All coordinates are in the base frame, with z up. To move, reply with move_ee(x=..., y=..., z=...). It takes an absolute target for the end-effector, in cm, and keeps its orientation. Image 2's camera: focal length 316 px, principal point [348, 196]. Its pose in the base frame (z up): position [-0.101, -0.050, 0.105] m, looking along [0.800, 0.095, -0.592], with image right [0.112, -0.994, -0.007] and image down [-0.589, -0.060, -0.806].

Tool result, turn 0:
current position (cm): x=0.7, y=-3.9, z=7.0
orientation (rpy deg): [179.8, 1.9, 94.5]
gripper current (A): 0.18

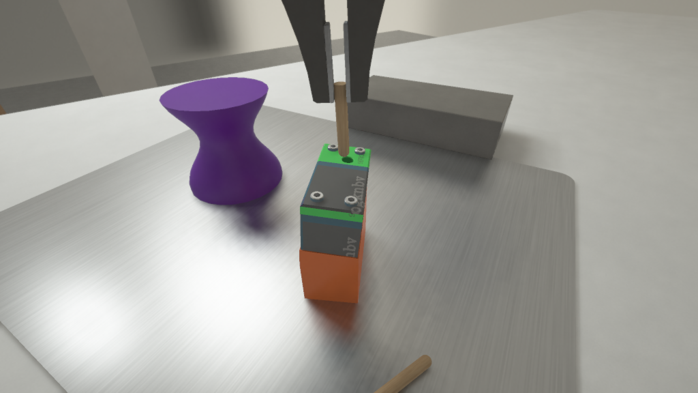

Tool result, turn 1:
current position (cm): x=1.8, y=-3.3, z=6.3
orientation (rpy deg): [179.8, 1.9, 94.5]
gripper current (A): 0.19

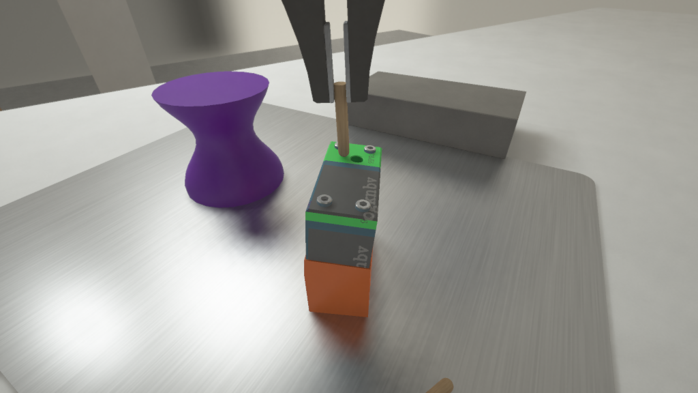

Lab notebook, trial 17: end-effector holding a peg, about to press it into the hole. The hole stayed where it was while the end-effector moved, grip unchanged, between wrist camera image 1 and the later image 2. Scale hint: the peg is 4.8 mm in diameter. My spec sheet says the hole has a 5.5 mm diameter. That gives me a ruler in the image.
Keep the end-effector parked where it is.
move_ee(x=1.8, y=-3.3, z=6.3)
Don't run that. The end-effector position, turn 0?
x=0.7, y=-3.9, z=7.0
